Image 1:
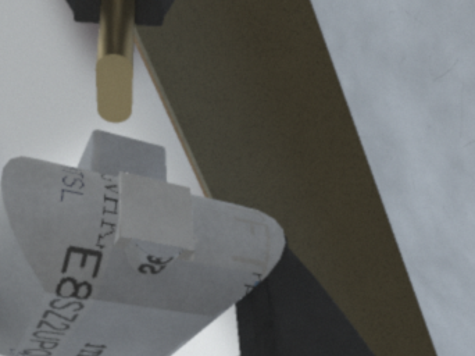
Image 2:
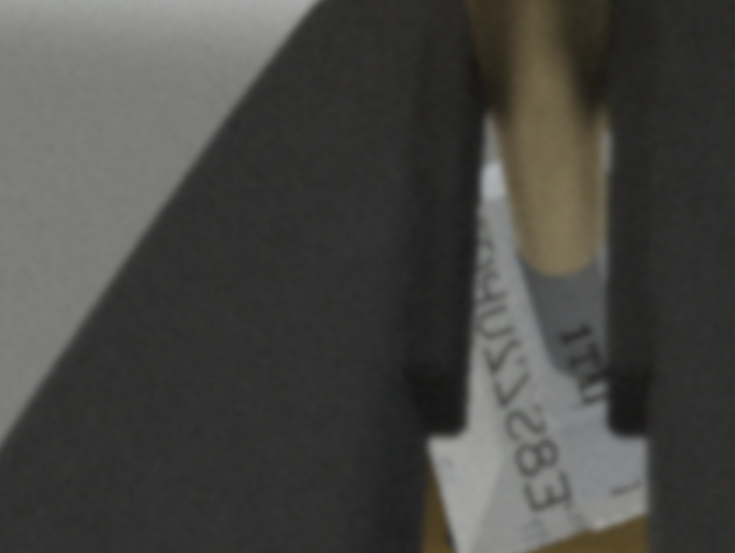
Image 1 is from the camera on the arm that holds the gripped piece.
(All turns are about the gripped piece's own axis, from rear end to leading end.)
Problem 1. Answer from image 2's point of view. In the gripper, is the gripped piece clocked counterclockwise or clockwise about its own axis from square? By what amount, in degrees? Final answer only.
Counterclockwise, 19°

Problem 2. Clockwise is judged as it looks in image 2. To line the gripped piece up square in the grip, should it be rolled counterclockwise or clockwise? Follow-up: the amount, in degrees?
Clockwise, 19°

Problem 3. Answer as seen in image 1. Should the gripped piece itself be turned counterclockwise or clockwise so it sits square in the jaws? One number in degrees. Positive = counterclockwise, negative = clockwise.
19

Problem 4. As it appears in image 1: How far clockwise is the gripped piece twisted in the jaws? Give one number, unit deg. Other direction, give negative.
19
